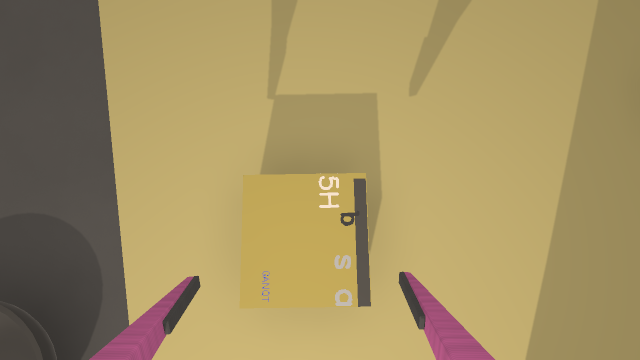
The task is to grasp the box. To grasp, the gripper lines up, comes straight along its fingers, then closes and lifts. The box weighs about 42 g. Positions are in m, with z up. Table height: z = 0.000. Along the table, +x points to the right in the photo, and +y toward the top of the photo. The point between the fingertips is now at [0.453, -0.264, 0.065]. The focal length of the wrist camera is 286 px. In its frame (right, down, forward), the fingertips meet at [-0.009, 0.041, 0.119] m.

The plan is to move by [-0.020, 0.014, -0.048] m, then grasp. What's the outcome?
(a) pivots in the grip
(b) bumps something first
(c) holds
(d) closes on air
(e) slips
b
